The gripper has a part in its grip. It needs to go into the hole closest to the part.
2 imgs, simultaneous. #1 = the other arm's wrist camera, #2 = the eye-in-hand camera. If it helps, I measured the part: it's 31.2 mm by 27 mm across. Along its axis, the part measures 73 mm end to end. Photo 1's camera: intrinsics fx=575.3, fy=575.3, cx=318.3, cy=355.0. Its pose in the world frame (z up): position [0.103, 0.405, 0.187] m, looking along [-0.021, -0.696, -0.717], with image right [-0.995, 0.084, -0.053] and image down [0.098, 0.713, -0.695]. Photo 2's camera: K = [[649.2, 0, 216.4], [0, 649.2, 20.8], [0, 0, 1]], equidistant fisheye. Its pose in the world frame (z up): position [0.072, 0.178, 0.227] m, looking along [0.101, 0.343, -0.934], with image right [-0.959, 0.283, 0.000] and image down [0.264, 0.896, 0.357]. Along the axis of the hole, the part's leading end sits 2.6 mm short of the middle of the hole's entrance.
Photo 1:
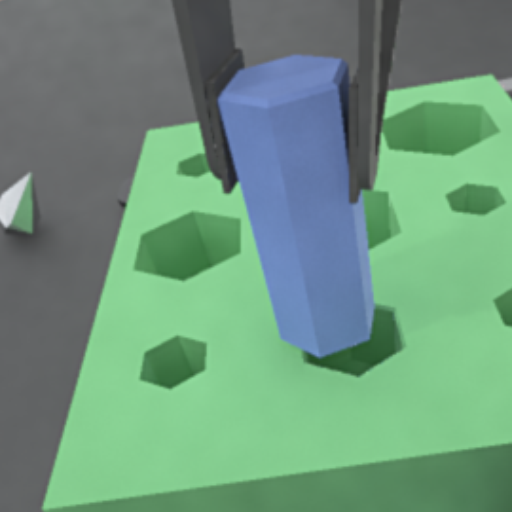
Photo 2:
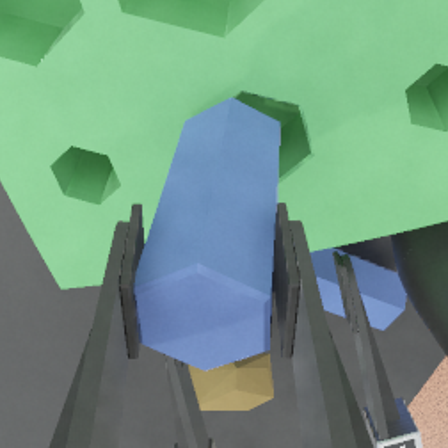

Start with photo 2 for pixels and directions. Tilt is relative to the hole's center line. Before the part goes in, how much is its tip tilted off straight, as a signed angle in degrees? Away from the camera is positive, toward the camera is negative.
+3°
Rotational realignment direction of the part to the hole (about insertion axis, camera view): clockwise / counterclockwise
counterclockwise
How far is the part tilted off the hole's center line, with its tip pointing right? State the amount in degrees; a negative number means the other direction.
2
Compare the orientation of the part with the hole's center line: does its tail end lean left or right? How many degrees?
Left, 2°
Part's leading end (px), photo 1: (328, 325)
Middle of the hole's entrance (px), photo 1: (351, 334)
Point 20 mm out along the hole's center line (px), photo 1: (345, 284)
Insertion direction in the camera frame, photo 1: [0.12, 0.69, 0.72]
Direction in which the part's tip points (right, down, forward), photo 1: [0.15, 0.72, 0.67]
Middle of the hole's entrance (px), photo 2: (257, 142)
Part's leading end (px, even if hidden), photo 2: (233, 143)
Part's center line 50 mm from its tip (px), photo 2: (214, 252)
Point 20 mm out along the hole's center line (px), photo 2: (255, 182)
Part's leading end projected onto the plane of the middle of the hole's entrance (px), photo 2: (233, 138)
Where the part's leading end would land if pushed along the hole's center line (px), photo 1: (329, 331)
